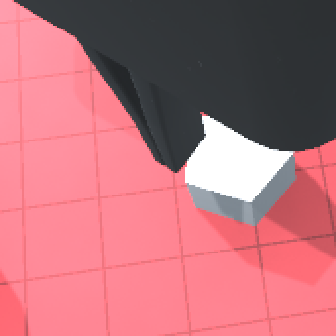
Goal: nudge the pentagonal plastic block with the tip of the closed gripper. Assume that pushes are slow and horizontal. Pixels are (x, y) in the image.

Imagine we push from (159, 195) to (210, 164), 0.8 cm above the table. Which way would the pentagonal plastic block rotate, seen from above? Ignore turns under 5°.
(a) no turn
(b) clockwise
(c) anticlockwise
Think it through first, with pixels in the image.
In the image, it goes mostly right.
The center of mass is at (238, 165). Projected to the push's height, it's at (239, 171).
The push's line passes above the center of mass.
Pushing right, above the center of mass, turns it clockwise.
Answer: b
